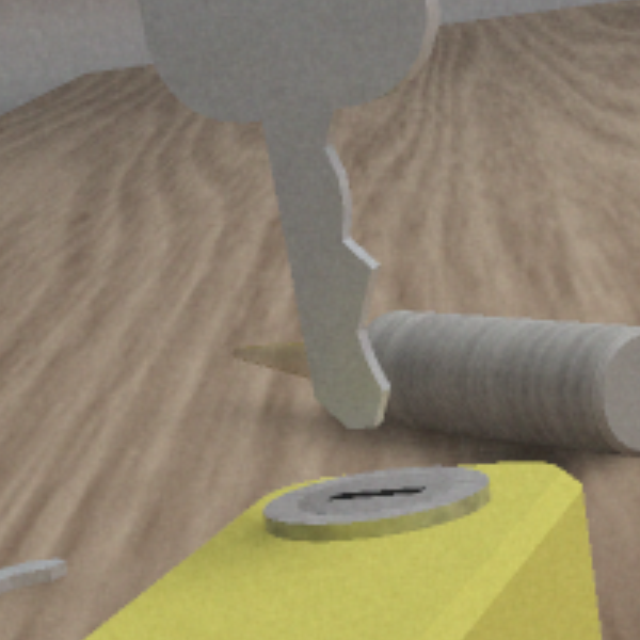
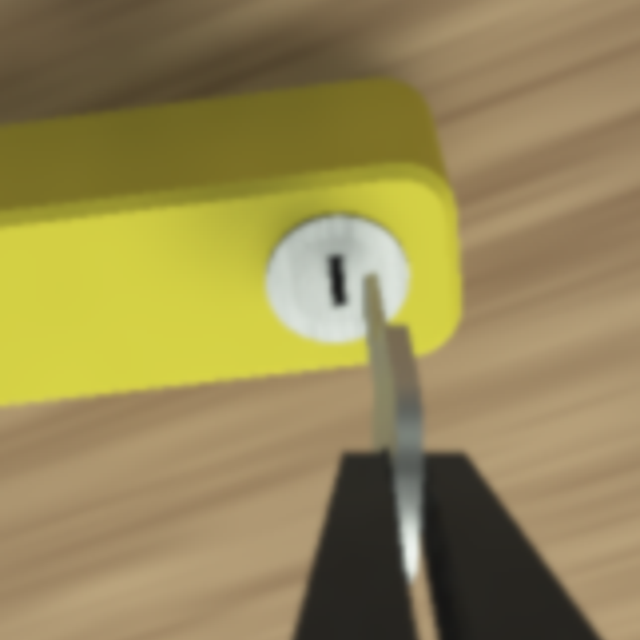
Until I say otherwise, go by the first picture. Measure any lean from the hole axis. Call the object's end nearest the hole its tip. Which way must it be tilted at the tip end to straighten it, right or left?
left
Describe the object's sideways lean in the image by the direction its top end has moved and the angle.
Left, 2°
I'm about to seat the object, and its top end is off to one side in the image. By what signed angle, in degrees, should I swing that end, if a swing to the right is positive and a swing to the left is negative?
2°
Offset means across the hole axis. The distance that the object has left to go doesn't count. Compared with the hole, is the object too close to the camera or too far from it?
Too far
